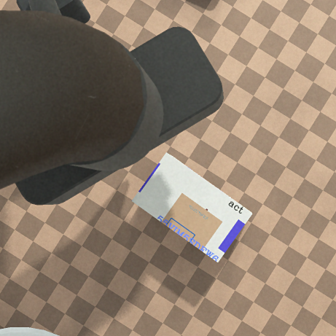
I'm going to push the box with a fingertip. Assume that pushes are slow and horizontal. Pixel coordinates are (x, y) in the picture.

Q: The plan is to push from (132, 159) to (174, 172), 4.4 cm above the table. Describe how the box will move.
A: It slides, and turns clockwise by about 15° (seen from above).
